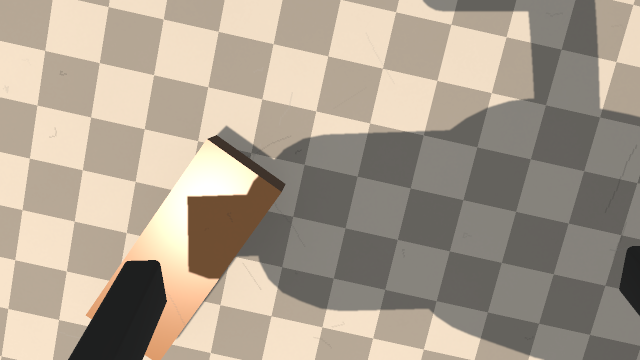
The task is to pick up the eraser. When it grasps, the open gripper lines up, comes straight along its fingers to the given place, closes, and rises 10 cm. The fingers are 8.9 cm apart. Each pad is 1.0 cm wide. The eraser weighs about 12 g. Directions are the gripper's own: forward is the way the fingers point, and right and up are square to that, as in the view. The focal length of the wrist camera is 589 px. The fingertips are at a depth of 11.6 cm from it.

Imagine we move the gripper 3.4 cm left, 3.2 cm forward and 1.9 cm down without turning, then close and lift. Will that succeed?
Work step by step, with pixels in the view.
Open fingertips: [78, 276] and [418, 267]
Their height above the table: 0.6 cm
Way in: clear.
The fingers overlap it by 0.8 cm from their tips.
Width at the pads: 2.4 cm
Once gripped, the pads press on it about 10° from head-on.
Weight: about 12 g
Center of mass: [187, 248]
The pads can hold that.
Answer: Yes.
